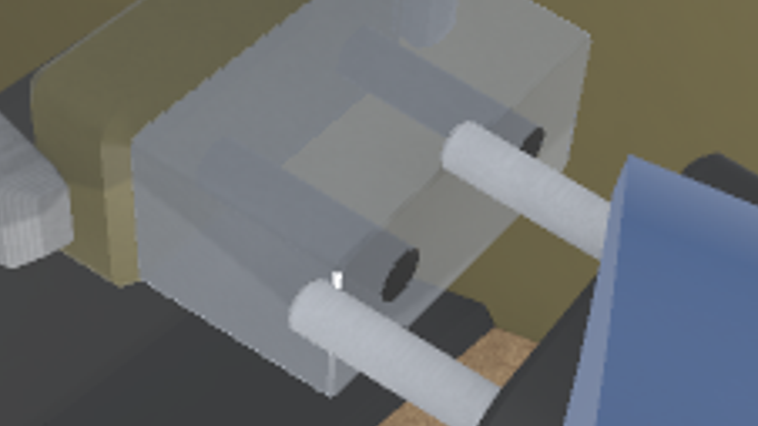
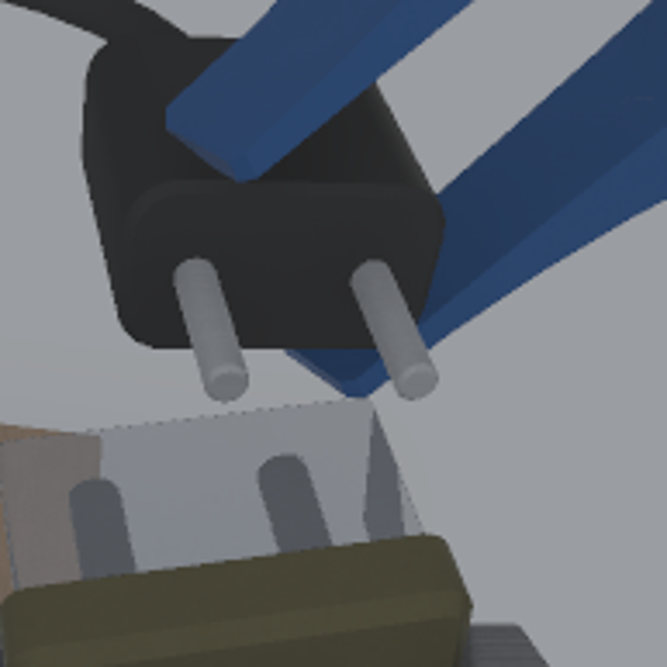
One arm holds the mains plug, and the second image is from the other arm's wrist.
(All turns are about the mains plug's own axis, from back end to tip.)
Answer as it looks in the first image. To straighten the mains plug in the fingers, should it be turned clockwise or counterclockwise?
clockwise
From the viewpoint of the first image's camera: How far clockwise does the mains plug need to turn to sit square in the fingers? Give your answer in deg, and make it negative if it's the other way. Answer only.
31.9
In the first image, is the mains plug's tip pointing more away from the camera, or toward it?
away
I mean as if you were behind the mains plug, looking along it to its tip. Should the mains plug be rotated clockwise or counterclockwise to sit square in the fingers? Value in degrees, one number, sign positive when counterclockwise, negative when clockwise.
-31.9
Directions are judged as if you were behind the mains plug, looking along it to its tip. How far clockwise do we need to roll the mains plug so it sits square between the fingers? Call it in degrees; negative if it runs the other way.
31.9
